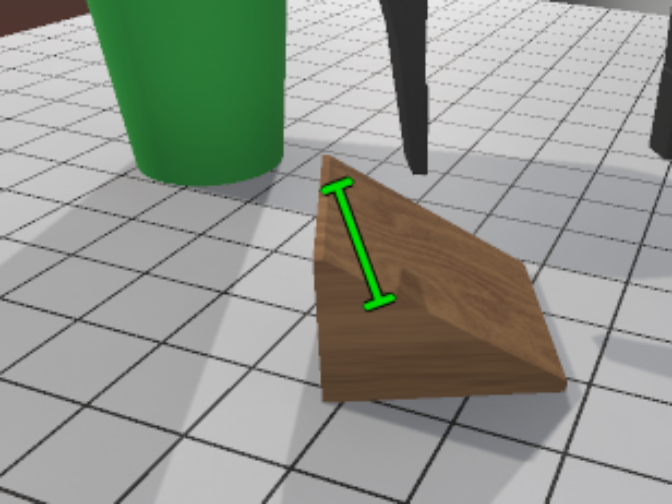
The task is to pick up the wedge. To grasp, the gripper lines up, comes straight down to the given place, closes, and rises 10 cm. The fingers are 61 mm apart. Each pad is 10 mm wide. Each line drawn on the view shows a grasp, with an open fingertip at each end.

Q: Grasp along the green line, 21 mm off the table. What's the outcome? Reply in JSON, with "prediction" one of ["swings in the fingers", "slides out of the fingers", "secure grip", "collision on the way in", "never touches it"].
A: {"prediction": "collision on the way in"}
